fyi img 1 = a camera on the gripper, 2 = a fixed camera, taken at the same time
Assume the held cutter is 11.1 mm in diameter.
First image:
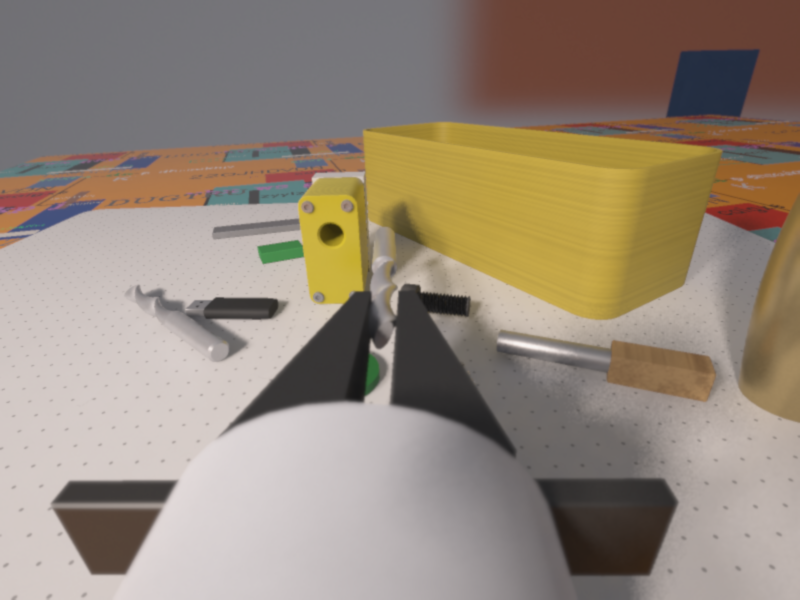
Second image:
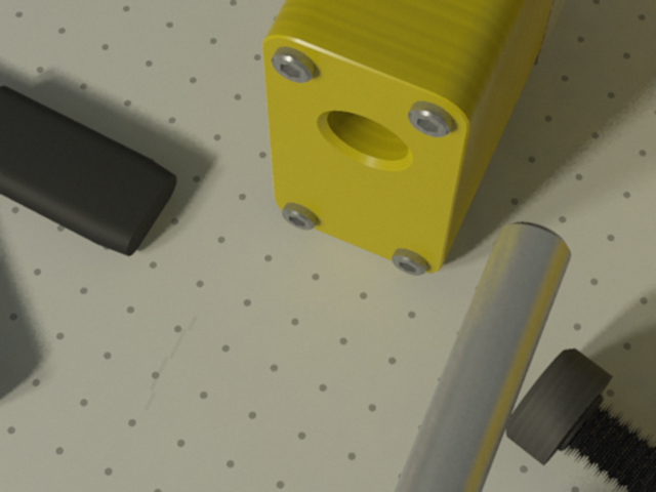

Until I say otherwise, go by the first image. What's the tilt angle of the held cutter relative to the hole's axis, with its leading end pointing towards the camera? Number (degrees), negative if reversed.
-2
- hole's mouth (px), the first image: [331, 235]
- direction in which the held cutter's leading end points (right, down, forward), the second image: [0.39, -0.84, 0.38]
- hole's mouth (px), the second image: [364, 141]
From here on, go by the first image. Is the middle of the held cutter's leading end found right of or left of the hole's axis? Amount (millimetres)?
right, 28.2 mm
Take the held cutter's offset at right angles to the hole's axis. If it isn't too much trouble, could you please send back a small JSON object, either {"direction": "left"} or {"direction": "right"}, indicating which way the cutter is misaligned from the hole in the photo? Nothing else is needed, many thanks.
{"direction": "right"}
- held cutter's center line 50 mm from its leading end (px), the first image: [384, 269]
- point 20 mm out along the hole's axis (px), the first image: [326, 248]
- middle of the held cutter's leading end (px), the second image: [537, 238]
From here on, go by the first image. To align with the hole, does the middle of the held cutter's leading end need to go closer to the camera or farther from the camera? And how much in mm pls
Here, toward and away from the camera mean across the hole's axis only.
farther, 9.5 mm
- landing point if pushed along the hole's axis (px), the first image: [385, 233]
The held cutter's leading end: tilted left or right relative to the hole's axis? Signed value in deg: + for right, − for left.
-1
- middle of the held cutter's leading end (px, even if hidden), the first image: [384, 236]
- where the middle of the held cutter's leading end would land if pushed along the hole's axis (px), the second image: [547, 214]
